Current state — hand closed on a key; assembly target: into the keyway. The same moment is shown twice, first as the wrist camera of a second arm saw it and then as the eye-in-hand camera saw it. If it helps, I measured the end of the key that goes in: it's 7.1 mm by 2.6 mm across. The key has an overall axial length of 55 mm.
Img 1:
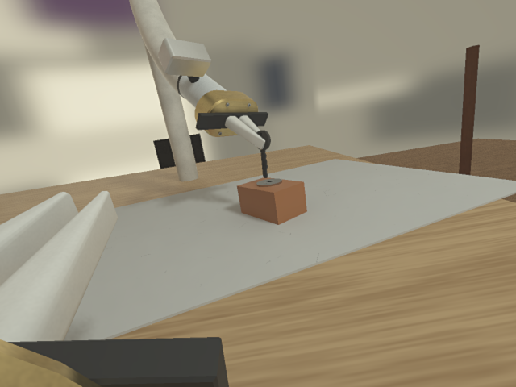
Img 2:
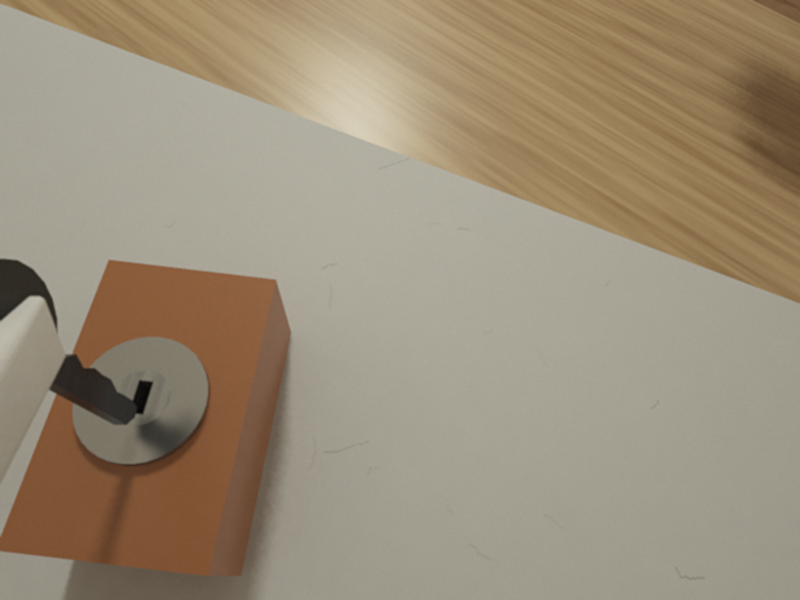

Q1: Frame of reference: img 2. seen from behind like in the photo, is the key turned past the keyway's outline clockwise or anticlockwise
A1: anticlockwise
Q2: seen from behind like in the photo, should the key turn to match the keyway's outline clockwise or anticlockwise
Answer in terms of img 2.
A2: clockwise
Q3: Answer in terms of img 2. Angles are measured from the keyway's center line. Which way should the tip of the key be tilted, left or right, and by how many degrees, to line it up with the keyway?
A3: Left, 4 degrees
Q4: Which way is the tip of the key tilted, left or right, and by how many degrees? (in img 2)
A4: Right, 4 degrees
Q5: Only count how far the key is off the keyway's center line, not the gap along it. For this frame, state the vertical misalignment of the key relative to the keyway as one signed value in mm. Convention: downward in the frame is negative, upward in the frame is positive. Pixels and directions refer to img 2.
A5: -4.7 mm
